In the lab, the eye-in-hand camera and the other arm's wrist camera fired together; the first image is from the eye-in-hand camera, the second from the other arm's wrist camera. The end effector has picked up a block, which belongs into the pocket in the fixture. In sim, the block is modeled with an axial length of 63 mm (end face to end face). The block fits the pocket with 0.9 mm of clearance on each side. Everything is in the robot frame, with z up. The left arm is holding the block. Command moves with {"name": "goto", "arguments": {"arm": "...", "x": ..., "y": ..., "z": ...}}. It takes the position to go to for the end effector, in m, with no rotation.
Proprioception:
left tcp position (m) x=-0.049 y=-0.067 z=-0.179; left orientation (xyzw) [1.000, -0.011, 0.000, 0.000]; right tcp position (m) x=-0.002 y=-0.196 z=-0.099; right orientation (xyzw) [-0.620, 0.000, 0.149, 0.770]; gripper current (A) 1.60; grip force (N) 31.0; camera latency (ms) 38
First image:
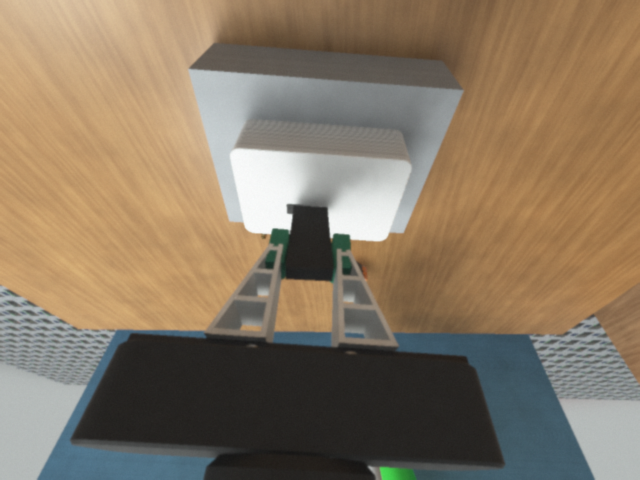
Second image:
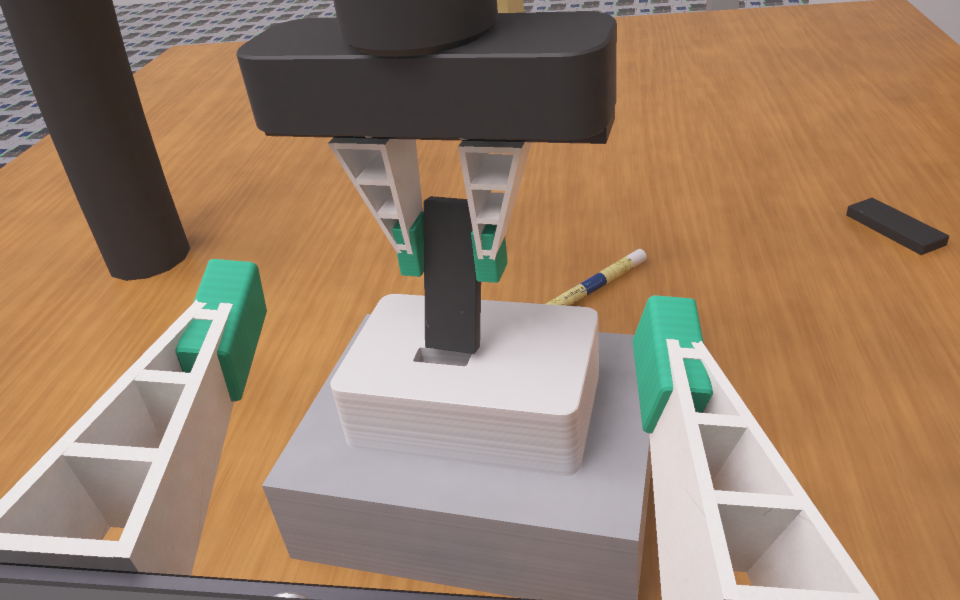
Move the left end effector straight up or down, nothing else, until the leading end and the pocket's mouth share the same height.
{"name": "goto", "arguments": {"arm": "left", "x": -0.049, "y": -0.067, "z": -0.182}}
